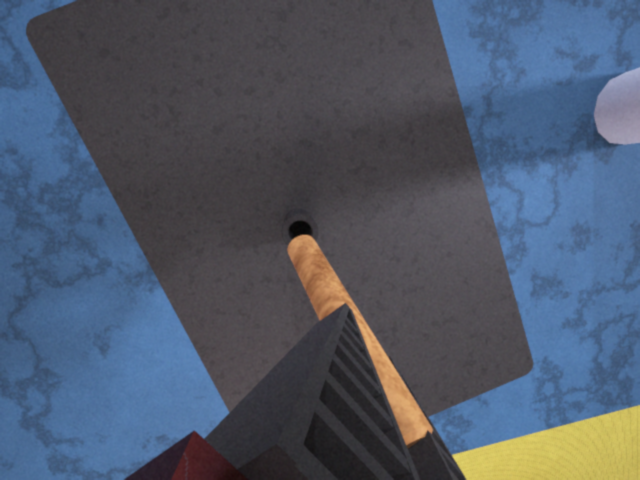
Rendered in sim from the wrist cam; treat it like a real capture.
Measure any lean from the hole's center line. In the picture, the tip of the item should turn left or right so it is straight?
right
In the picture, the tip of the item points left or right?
left
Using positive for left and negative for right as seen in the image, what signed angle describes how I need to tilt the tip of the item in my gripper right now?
-16°
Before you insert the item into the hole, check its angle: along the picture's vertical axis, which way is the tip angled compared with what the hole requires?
Up
